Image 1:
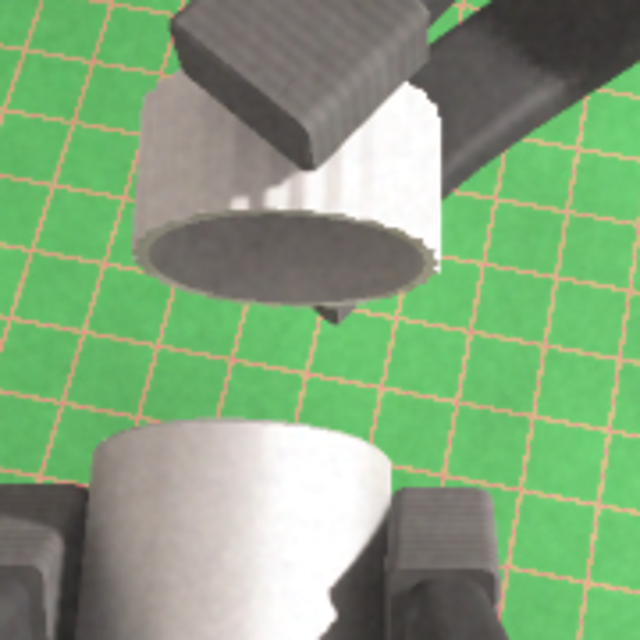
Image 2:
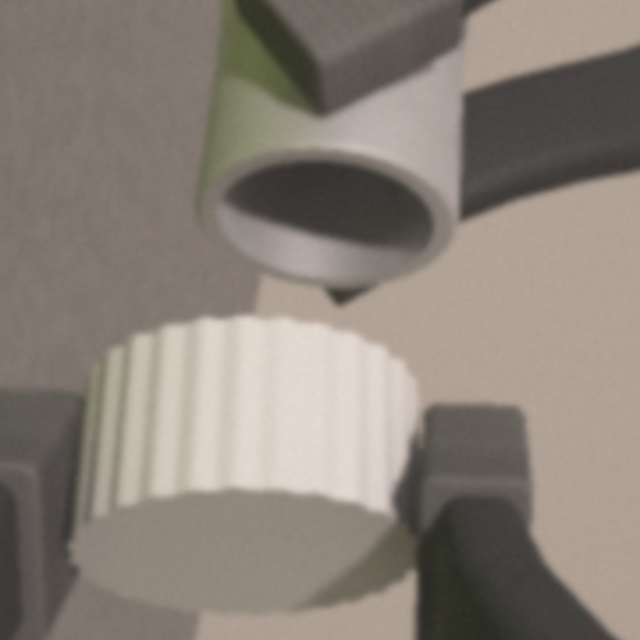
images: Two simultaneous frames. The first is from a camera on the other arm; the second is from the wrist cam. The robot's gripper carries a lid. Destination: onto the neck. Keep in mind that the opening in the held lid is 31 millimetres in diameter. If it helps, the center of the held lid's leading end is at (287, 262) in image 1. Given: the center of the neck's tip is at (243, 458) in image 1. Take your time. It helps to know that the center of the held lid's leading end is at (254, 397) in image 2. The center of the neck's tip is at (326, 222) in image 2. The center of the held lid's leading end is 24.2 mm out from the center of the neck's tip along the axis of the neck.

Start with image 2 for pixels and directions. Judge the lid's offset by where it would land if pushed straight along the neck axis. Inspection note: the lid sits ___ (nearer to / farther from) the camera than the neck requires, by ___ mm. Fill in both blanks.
Nearer to, 2.2 mm
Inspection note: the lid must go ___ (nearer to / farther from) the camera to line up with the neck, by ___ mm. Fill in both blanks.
Farther from, 2.2 mm
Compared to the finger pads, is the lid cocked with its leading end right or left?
left
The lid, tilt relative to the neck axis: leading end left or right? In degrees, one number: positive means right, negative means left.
-3.7
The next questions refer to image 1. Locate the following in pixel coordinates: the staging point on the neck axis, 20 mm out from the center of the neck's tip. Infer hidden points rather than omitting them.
(253, 278)
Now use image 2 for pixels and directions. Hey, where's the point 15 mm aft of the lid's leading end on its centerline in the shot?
(248, 534)
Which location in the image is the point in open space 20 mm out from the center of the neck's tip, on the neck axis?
(313, 377)
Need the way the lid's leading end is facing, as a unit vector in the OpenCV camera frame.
[-0.04, -0.83, 0.55]
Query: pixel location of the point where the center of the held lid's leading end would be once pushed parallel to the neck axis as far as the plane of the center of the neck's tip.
(275, 207)
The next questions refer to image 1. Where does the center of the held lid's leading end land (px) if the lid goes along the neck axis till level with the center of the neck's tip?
(277, 472)
